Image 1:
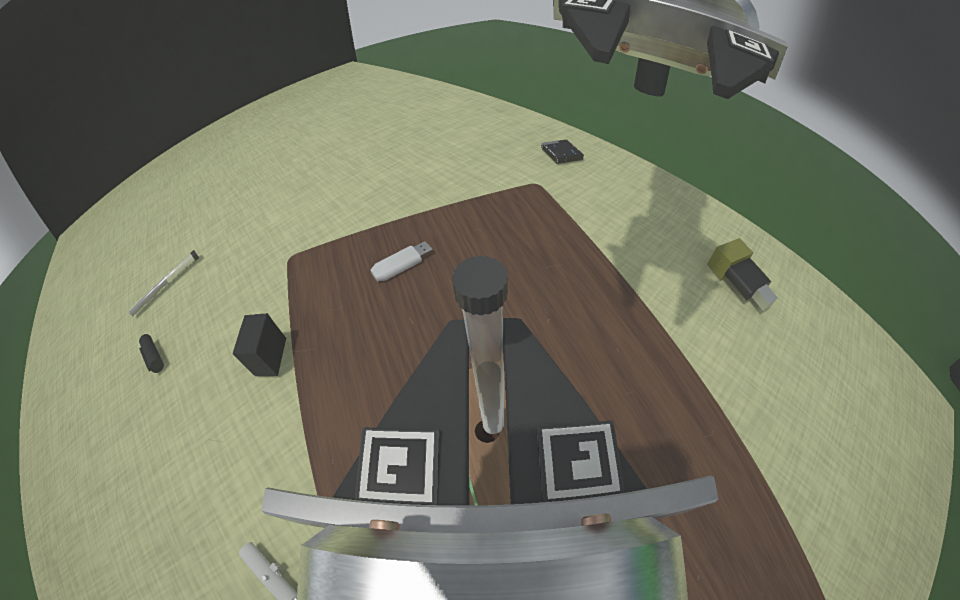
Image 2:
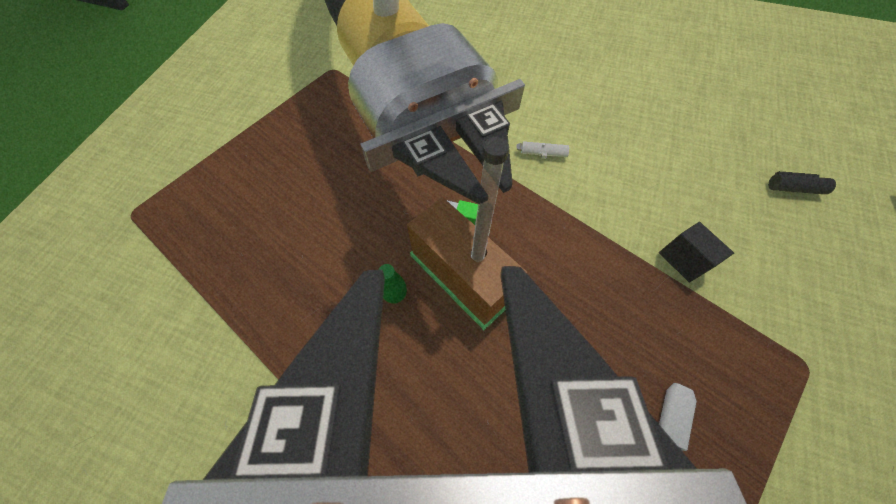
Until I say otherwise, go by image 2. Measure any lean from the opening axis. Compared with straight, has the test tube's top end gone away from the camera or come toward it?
Away
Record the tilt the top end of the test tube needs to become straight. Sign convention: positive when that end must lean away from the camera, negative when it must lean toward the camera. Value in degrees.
-3°
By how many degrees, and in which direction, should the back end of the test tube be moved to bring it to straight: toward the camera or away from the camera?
3°, toward the camera
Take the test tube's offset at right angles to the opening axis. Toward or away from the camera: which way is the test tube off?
Toward the camera
